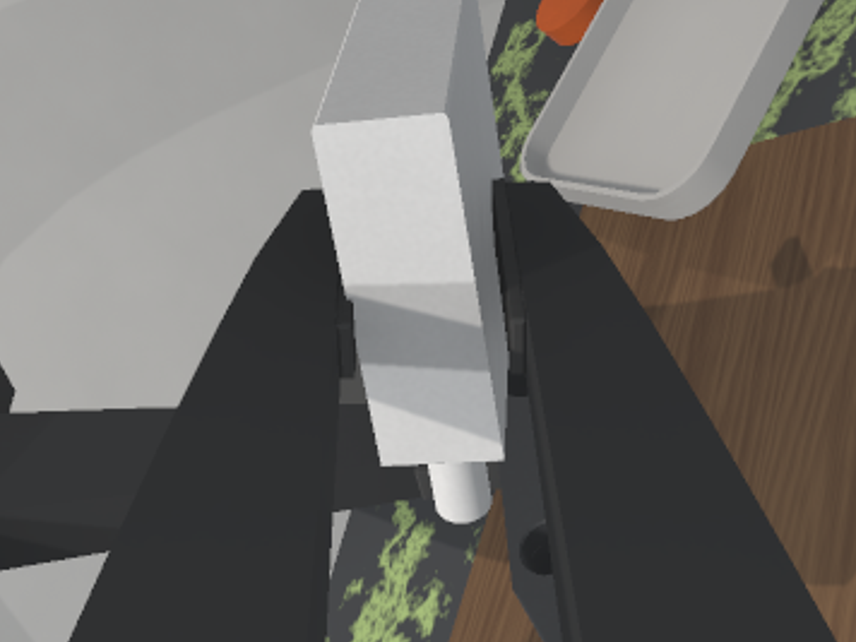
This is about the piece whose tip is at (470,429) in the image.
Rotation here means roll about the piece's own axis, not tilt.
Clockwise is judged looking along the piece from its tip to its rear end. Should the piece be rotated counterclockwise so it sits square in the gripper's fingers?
No
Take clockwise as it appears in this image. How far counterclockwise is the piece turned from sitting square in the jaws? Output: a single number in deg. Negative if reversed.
-6
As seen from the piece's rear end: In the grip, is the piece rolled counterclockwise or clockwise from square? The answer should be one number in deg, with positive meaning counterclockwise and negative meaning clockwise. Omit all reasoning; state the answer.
-6
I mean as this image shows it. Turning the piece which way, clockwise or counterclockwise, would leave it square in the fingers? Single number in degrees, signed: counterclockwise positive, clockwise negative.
6
